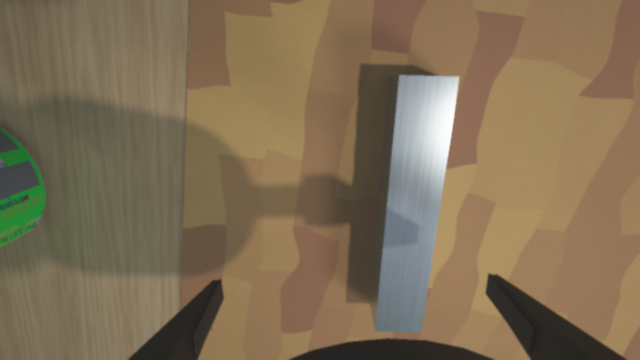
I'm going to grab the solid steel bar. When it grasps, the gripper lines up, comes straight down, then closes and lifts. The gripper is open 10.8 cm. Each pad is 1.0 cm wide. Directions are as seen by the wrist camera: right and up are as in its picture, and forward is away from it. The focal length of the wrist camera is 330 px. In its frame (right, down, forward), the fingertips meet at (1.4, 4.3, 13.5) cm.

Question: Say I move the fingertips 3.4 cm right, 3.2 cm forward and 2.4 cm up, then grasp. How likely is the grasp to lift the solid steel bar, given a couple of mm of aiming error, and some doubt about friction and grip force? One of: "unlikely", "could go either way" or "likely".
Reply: could go either way

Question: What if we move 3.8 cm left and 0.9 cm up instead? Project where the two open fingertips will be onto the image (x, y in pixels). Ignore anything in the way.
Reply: (131, 265) and (393, 260)

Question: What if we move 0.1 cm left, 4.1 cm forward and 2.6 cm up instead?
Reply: (243, 214) and (445, 209)

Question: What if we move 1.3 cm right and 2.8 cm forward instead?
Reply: (266, 269) and (484, 265)

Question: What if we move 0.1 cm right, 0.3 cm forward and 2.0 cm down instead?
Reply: (226, 332) and (485, 328)

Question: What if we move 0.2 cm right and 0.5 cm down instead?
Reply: (228, 301) and (492, 296)

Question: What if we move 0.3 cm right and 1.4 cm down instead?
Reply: (230, 323) and (494, 318)

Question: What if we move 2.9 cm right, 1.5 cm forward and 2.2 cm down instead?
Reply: (296, 326) and (534, 322)

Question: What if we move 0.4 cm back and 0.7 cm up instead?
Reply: (219, 274) and (491, 269)
